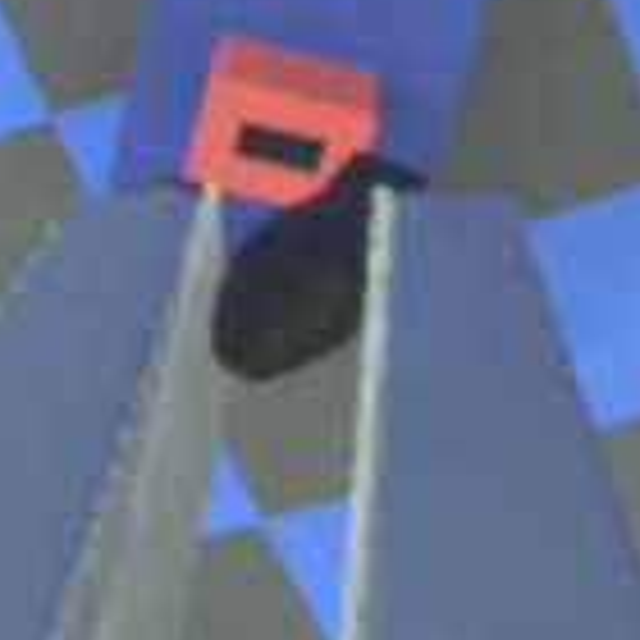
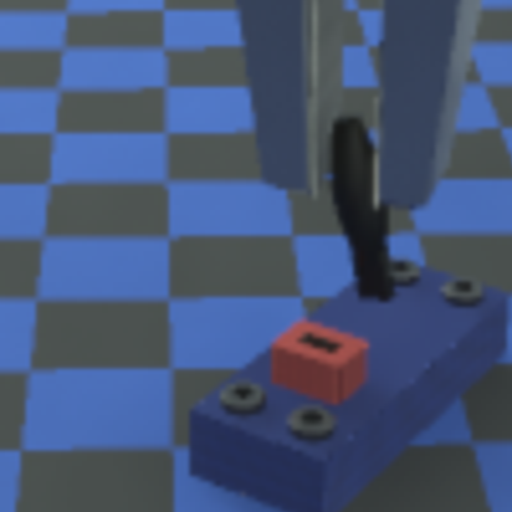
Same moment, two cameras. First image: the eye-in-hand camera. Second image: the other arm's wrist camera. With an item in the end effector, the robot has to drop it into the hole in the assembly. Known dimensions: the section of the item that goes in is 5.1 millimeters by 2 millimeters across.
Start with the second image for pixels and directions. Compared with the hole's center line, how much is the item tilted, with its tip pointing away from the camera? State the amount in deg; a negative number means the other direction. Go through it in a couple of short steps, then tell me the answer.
If it were straight, the item would be seen about 60° from end-on
It's seen about 72° from end-on
Its rear end leans 72 - 60 = 12° further from the camera, so its tip points nearer to the camera
Answer: -12
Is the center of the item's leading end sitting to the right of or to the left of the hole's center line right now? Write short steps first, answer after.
Tip at (377, 298), hole at (319, 342)
Gap along the axis ≈ 7.5 mm
Pushed straight in, it lands at (374, 344)
Its miss has a component of 55.1 px to the right
Scale that way ≈ 7.05 px/mm
Offset = 55.1 / 7.05 = 7.8 mm
Answer: Right
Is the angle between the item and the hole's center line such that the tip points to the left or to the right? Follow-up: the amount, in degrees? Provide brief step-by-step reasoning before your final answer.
Tip at (377, 298)
20 mm back along its center line: (354, 161)
If it were straight, that would be at (384, 169)
The difference has a component of 29.9 px to the left
At about 7.38 px/mm, that's 29.9 / 7.38 = 4.1 mm
Its rear end leans asin(4.1 / 20) = 12° that way, so its tip points to the right
Answer: 12° right
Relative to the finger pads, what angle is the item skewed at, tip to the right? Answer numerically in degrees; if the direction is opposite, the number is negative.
14
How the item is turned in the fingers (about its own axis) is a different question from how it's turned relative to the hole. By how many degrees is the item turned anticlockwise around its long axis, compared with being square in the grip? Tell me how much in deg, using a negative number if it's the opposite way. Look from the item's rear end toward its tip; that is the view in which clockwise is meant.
-18
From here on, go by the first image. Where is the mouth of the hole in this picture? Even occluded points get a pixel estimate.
(279, 148)
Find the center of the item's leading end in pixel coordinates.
(388, 174)
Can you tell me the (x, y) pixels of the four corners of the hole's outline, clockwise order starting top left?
(242, 121), (326, 141), (316, 175), (233, 154)
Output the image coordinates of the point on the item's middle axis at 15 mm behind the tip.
(315, 269)
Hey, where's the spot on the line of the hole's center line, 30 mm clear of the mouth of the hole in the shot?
(233, 417)
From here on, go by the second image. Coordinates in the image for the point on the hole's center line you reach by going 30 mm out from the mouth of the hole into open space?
(326, 151)
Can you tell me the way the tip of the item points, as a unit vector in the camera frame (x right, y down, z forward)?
[0.18, 0.94, 0.29]
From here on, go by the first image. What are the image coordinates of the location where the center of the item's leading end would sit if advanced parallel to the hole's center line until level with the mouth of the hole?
(391, 119)
